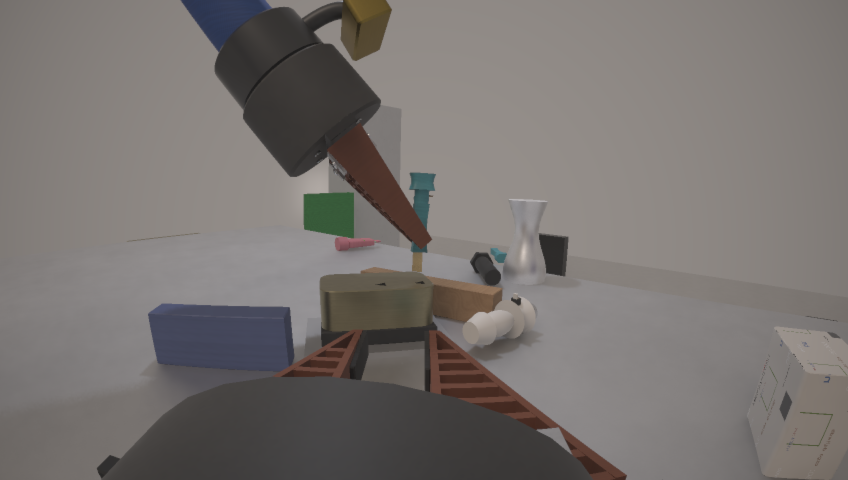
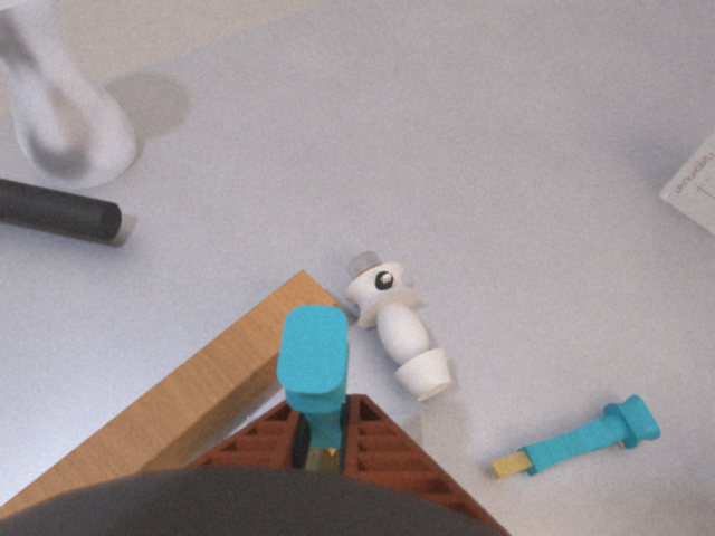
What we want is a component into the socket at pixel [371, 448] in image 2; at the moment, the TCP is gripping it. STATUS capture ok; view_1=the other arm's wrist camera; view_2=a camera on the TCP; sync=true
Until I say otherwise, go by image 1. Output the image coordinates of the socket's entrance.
(420, 282)

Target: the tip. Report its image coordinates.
(417, 271)

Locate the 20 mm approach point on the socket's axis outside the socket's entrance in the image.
(421, 253)

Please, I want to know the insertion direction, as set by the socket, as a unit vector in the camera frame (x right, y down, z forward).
[-0.02, 0.99, 0.16]

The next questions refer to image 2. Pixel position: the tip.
(333, 442)

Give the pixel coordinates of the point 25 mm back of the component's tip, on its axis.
(327, 417)

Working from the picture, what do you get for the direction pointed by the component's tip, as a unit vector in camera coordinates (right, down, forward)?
[0.00, 0.55, 0.84]

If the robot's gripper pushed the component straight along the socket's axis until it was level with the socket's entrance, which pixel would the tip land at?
(332, 445)

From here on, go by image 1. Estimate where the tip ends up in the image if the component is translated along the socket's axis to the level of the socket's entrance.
(417, 278)

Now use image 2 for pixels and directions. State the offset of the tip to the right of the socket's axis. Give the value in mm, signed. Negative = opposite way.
-12.4

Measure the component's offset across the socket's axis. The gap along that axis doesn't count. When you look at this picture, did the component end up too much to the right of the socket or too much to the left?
left

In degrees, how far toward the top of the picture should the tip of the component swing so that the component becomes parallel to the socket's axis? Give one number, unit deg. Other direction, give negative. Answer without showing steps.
3

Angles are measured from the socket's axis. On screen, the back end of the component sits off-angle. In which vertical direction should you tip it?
Down

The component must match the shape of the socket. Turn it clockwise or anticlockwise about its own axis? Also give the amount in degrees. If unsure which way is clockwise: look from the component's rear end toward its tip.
5° anticlockwise

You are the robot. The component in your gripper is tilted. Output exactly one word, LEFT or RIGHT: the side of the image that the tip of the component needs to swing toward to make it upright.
LEFT

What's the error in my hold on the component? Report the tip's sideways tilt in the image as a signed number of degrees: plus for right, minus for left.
5°

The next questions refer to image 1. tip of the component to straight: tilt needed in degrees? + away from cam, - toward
+5°

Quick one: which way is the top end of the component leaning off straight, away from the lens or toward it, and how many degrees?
Away from the lens, 5°
